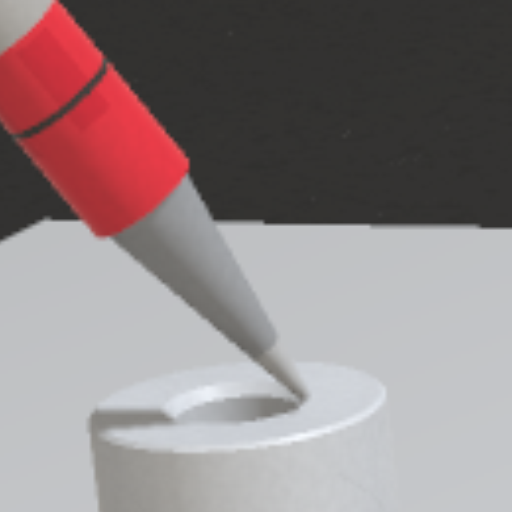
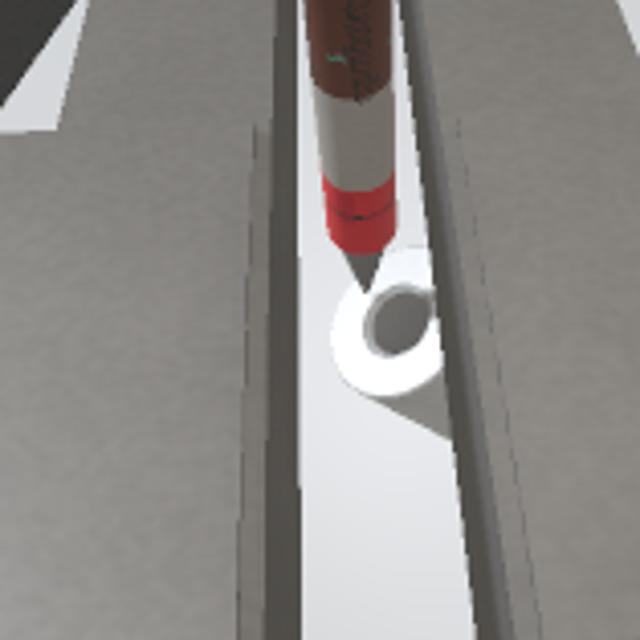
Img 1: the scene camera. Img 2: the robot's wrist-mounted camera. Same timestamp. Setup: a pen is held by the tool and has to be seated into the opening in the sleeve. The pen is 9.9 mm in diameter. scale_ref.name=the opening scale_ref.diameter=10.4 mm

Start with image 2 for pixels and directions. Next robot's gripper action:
Swing the pen's tail end 20° down in the image and 25° away from the camera, pivoting on its leading end. Move the pen 1.3 mm down in the image and 7.3 mm toward the camera. Then slide it straight in.
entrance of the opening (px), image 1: (236, 402)
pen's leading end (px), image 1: (304, 395)
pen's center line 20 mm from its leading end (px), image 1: (155, 215)
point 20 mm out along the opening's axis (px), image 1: (208, 171)
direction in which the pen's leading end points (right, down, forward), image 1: [0.63, 0.76, 0.15]
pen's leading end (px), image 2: (366, 291)
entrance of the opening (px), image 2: (396, 320)
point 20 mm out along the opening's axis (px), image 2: (321, 271)
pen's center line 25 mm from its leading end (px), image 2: (361, 214)
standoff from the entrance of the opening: 1.4 mm
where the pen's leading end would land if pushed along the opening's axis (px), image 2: (370, 294)
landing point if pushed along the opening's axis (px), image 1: (306, 411)
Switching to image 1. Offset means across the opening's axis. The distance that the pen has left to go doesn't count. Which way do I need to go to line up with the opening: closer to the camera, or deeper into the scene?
Deeper into the scene.
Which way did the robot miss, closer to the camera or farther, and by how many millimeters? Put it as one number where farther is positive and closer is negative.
-4.8 mm
